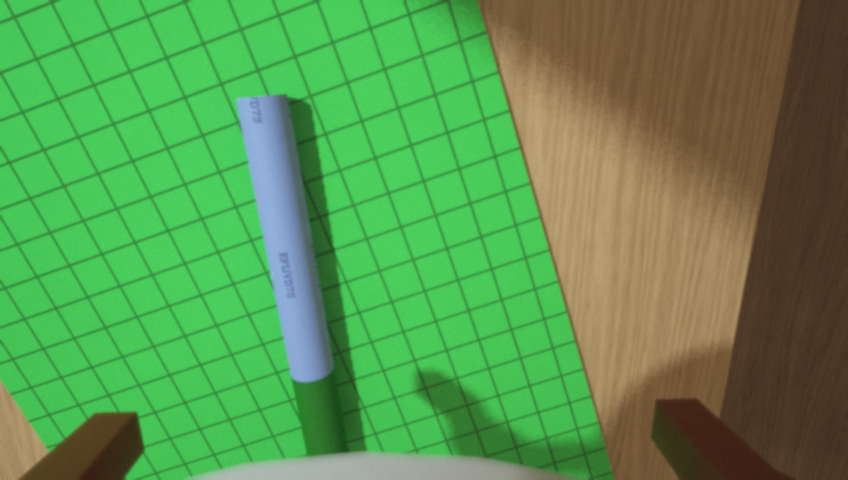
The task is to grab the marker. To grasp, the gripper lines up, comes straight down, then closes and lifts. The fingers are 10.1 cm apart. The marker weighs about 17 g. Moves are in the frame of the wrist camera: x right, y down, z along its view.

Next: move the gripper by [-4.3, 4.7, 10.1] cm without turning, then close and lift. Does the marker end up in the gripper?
Yes.

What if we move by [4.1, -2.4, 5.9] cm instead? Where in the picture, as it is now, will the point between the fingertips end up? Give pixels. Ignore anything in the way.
[539, 281]

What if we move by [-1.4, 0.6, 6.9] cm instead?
[367, 367]

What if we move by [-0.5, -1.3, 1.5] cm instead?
[382, 346]
